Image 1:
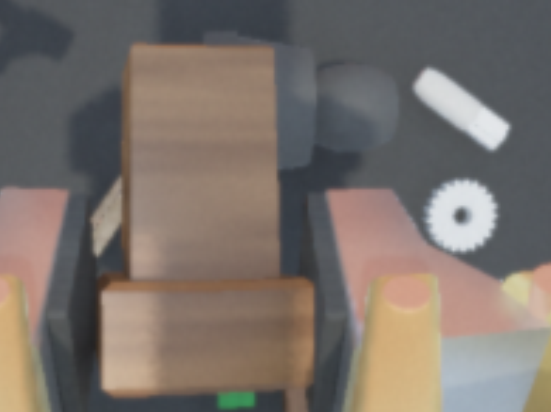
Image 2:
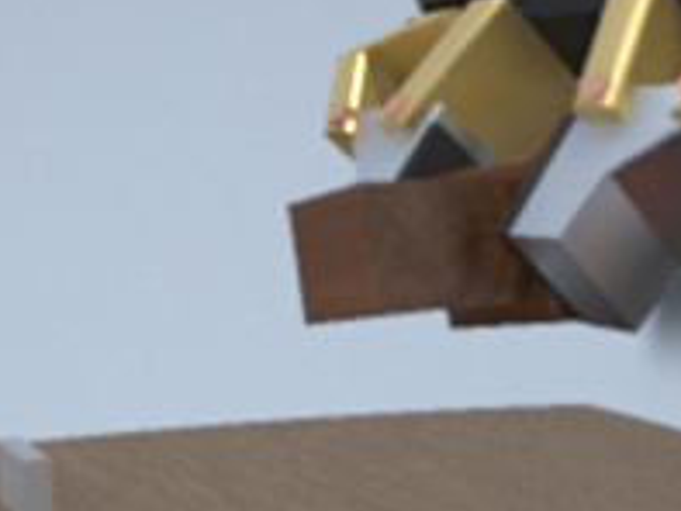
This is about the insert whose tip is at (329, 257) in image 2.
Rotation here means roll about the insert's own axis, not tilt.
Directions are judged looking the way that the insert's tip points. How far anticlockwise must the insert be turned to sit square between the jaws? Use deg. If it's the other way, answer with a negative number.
9
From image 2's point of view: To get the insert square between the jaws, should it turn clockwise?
Yes
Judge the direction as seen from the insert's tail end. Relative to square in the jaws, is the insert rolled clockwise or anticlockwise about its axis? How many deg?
Clockwise, 9°
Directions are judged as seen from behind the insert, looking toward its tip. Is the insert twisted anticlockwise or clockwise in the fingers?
Clockwise
